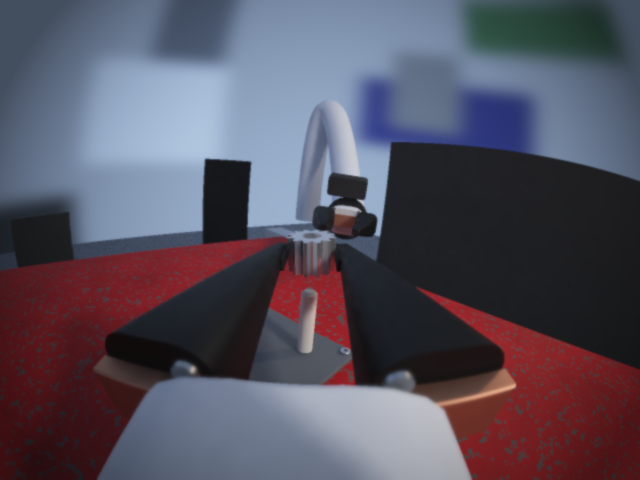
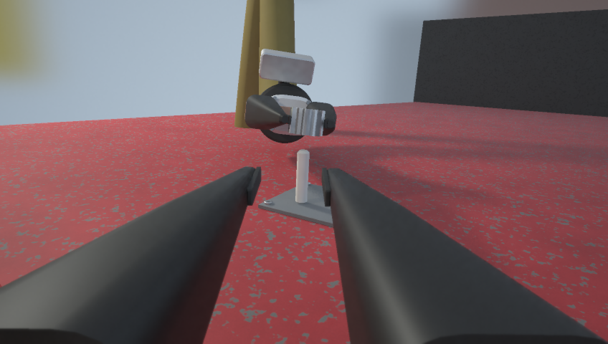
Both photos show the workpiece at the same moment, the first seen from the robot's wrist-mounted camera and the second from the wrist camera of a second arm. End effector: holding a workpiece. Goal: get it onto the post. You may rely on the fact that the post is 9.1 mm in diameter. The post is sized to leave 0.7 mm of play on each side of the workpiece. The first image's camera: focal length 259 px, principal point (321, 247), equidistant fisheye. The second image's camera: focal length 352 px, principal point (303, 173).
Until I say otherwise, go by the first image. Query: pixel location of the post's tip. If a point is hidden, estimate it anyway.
(309, 290)
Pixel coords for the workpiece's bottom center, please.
(311, 268)
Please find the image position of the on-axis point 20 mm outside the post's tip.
(312, 256)
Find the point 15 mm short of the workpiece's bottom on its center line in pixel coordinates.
(311, 241)
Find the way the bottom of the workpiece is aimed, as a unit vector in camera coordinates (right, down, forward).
[-0.01, 0.95, 0.32]
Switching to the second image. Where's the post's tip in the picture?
(303, 150)
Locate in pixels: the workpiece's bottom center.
(305, 134)
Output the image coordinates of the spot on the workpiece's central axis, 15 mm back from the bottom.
(307, 113)
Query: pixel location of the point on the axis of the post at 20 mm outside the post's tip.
(304, 123)
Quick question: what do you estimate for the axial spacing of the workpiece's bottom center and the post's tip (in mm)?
12.4 mm
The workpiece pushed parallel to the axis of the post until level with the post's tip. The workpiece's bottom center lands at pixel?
(304, 150)
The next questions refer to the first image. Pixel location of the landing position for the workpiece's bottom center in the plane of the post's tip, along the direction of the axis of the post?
(309, 289)
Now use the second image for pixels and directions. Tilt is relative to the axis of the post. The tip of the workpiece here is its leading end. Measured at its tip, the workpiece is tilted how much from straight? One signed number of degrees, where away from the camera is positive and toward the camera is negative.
-4°
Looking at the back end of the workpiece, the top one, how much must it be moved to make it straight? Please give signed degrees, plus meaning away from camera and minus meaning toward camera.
-4°
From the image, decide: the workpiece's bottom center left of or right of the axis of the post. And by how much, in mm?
Right, 0.6 mm
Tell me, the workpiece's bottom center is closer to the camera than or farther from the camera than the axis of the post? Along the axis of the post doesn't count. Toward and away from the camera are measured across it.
Closer
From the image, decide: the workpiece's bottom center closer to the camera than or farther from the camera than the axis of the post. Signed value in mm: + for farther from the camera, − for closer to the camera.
-2.3
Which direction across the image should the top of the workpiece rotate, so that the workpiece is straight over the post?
Left
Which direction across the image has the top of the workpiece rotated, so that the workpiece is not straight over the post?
Right
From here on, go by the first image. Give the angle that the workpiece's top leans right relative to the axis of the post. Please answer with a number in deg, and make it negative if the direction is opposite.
-5
